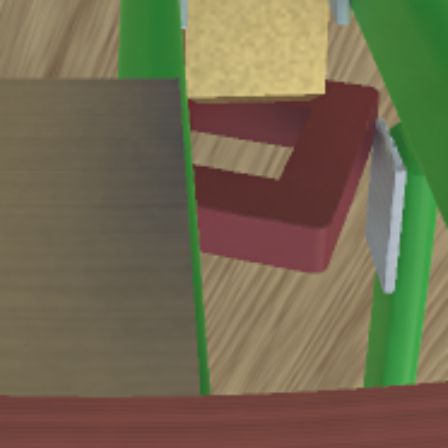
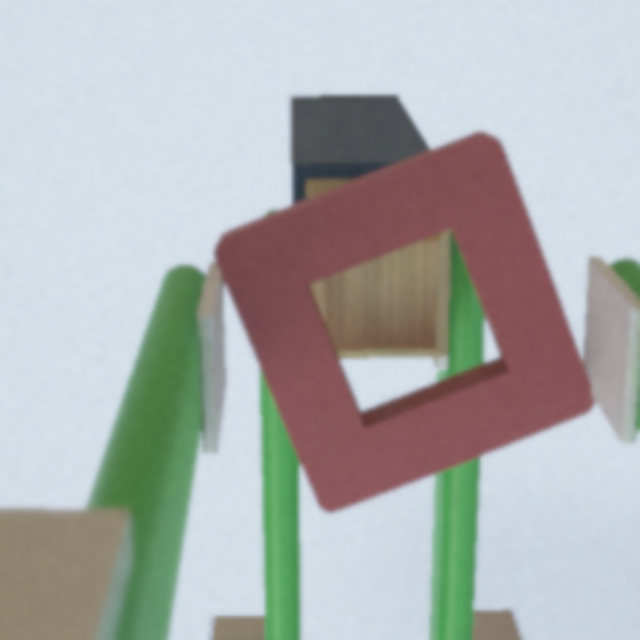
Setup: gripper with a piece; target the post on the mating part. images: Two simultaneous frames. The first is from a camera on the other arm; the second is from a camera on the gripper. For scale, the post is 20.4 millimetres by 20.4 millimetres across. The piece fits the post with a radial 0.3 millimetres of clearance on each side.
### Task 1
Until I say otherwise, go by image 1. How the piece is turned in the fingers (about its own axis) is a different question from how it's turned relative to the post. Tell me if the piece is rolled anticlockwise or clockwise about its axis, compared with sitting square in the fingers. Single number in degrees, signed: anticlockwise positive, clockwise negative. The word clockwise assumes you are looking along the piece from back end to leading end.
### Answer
21.2

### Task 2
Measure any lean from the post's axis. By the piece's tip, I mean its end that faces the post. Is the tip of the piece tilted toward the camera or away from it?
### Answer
toward

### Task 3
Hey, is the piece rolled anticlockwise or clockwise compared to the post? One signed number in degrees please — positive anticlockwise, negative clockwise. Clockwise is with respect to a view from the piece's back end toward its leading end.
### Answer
21.2

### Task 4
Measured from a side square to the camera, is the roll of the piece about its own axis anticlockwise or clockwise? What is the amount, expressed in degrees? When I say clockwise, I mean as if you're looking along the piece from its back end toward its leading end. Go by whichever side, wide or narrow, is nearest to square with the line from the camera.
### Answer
16.7 degrees anticlockwise

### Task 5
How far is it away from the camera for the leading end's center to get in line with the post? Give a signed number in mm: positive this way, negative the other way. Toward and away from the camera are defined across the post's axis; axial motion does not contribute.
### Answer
0.4
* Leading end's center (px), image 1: (231, 131)
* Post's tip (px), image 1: (249, 79)
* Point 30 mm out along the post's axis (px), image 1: (245, 241)
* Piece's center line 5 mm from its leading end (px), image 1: (231, 157)
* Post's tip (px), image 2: (381, 296)
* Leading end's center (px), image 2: (404, 316)
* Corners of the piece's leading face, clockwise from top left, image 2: (213, 235), (488, 126), (586, 392), (322, 496)
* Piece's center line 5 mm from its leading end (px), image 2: (407, 323)
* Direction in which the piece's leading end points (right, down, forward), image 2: [0.00, -0.14, 0.99]
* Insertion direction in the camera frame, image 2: [-0.01, -0.24, 0.97]
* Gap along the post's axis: 8.9 mm
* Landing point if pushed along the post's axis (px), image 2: (398, 297)
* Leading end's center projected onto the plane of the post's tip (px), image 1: (232, 80)

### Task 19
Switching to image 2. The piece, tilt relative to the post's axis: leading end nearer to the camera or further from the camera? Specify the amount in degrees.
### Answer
5.9 degrees further
